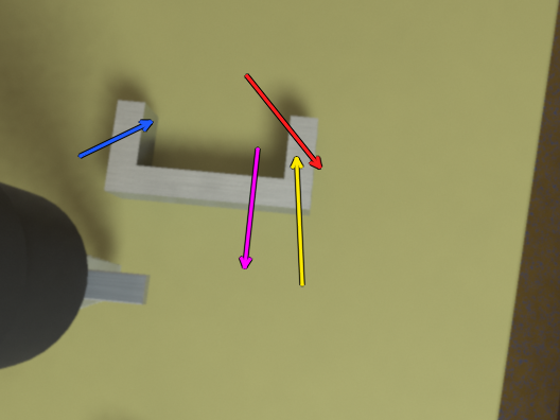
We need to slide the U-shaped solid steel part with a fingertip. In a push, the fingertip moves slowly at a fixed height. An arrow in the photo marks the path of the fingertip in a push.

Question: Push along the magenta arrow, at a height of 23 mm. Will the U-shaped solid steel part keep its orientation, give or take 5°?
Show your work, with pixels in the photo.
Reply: The push goes from [257, 148] to [244, 266].
In the photo, it goes mostly down.
The center of mass is at [214, 173].
The push's line passes right of the center of mass.
Pushing down, right of the center of mass, turns it clockwise.
Answer: No
